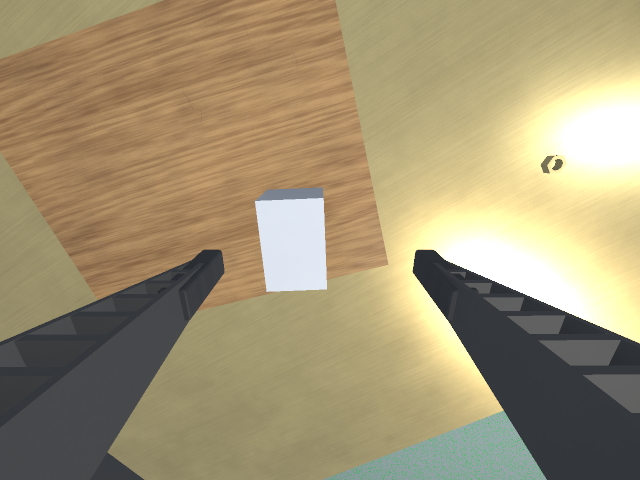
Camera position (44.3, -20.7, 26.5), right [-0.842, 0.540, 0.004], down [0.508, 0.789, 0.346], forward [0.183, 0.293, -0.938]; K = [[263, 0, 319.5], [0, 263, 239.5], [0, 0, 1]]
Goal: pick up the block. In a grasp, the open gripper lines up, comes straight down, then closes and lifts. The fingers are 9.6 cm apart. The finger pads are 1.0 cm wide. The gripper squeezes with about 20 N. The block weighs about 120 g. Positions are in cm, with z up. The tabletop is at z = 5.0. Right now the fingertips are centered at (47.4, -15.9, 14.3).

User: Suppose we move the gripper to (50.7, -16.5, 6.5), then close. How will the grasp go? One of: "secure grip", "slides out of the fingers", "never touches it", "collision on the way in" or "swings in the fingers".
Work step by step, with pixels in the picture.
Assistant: Open fingertips: (219, 235) and (339, 235)
Their height above the table: 1.5 cm
Way in: clear.
The fingers overlap it by 2.9 cm from their tips.
Width at the pads: 4.4 cm
Once gripped, the pads press on it head-on.
Weight: about 120 g
Center of mass: (295, 237), 0.1 cm horizontally from the middle of where it's gripped
The pads can hold that.
Answer: secure grip
